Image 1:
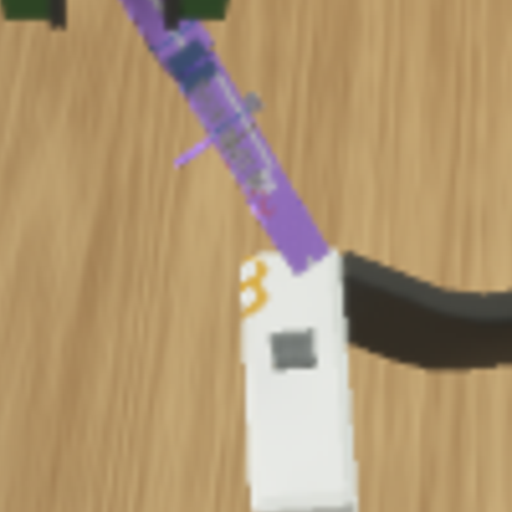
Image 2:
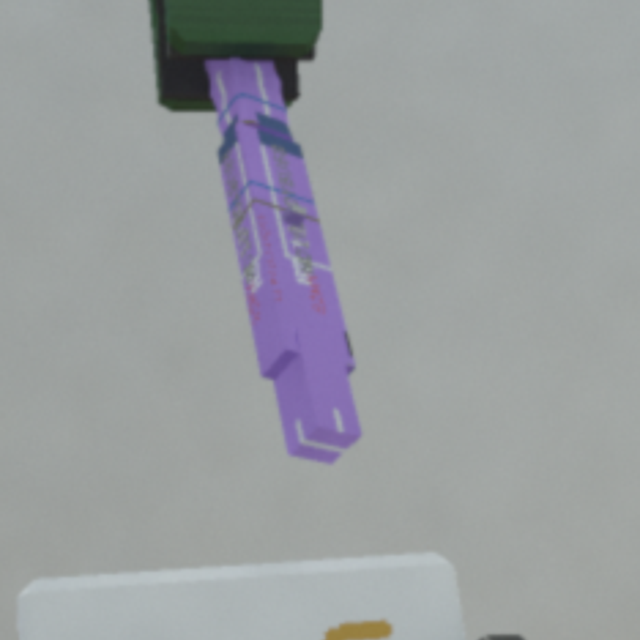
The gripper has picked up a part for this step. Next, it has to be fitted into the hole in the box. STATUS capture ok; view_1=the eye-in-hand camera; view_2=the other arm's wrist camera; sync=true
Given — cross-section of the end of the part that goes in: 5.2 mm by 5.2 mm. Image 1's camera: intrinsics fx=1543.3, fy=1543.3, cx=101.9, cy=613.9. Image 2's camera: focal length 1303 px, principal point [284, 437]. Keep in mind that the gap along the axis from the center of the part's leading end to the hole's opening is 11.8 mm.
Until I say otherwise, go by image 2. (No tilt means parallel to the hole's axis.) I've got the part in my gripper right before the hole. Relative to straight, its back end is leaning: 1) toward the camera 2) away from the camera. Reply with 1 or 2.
2
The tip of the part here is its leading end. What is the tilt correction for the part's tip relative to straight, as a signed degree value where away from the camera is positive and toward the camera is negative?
+14°
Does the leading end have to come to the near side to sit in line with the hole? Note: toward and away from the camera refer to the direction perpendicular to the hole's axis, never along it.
No
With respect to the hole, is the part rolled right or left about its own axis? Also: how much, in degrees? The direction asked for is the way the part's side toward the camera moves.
25° right
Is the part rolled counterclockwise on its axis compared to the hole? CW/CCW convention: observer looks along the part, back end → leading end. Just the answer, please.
Yes
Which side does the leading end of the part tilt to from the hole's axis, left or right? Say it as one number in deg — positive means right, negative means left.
4
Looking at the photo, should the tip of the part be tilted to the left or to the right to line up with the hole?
To the left.
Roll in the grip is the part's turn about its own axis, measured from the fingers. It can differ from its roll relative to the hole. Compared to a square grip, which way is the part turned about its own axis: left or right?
Right
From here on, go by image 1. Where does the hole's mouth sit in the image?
[292, 349]
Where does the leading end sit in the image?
[304, 252]
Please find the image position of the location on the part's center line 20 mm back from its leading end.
[250, 161]
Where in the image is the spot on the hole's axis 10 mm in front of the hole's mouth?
[287, 307]
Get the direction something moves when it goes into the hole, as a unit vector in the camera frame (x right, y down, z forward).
[0.18, 0.37, 0.91]
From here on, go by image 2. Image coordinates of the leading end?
[325, 446]
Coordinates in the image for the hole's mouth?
[266, 579]
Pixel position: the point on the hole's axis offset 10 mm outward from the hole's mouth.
[255, 477]
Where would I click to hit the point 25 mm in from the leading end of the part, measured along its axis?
[282, 253]
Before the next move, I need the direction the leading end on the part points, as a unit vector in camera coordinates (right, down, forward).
[0.16, 0.81, -0.56]
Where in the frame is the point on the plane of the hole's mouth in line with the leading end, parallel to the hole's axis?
[340, 566]
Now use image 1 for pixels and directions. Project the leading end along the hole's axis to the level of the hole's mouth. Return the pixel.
[309, 305]
